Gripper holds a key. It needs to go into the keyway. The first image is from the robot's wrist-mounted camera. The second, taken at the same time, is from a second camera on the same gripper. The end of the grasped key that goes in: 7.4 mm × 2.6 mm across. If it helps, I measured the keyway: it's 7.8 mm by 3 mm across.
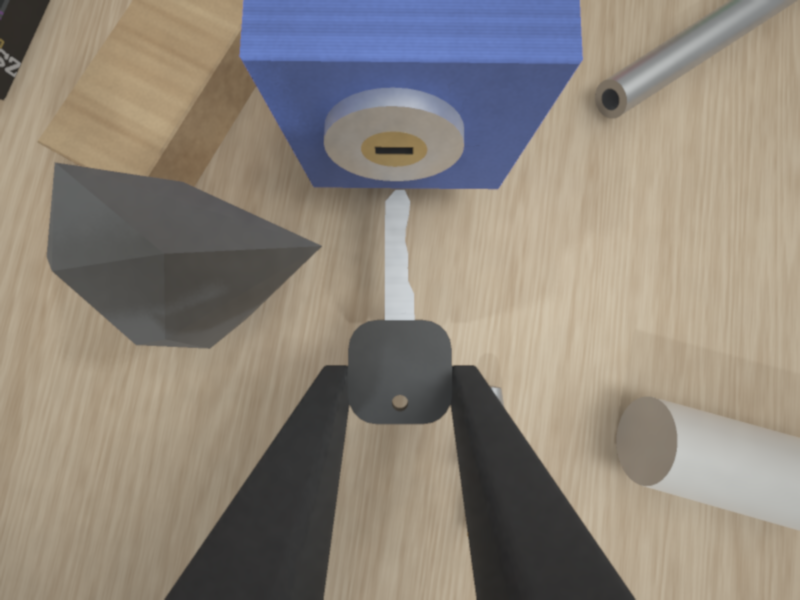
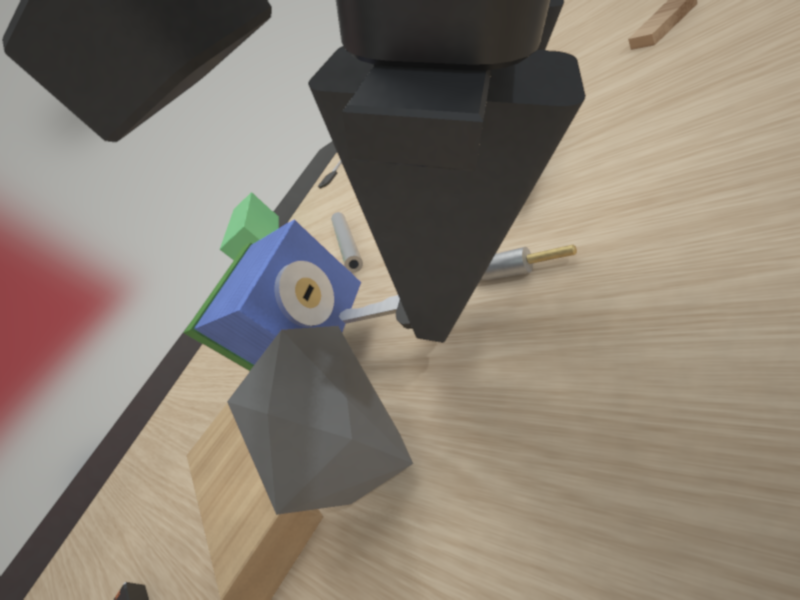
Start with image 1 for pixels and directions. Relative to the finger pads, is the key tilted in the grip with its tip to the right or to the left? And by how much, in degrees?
0°
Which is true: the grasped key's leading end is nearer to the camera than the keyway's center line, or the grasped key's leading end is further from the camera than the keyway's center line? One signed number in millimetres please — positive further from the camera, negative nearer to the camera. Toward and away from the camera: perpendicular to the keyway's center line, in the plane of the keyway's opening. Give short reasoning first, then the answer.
Image 1: tip at (399, 191), keyway at (394, 150)
Image 2: tip at (341, 316), keyway at (308, 292)
Let g be the gap along the axis, d the offset away from image 1's camera, and s the offset to the right in image 1
s ≈ 1.4 mm
In image 1 it looks 9.7 mm out along the axis: 0.87 g + 0.49 d - 0.01 s = 9.7
In image 2 it looks 15.3 mm across the axis (down is positive): 0.83 d - 0.56 s = 15.3
Solving: g = 0.3 mm, d = 19.4 mm
Final answer: 19.4
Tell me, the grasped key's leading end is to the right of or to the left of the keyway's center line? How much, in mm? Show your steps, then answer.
Tip at (399, 191), keyway at (394, 150)
Gap along the axis ≈ 0.3 mm
Pushed straight in, it lands at (400, 190)
Its miss has a component of 6.2 px to the right
Scale that way ≈ 4.37 px/mm
Offset = 6.2 / 4.37 = 1.4 mm
Final answer: Right, 1.4 mm
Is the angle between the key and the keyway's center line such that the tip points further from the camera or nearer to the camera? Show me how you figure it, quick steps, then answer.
Tip at (399, 191)
50 mm back along its center line: (399, 388)
If it were straight, that would be at (397, 391)
The difference has a component of 2.3 px further from the camera
At about 0.56 px/mm, that's 2.3 / 0.56 = 4.1 mm
Its tail end leans asin(4.1 / 50) = 5° that way, so its tip points nearer to the camera
Final answer: Nearer
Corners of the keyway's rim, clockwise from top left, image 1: (374, 146), (413, 146), (413, 154), (375, 154)
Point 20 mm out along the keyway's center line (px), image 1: (392, 247)
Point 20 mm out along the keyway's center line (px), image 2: (340, 280)
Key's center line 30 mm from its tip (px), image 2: (395, 304)
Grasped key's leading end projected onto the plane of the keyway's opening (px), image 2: (341, 316)
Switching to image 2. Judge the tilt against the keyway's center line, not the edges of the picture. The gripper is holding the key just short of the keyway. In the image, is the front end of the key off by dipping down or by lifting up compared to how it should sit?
up
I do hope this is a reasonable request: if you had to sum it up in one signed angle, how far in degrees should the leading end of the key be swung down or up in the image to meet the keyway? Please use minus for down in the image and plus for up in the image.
-3°
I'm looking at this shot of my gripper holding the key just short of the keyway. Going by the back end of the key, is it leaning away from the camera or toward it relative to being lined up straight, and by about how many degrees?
Away from the camera, 3°
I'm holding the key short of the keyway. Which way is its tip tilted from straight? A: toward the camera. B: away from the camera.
A
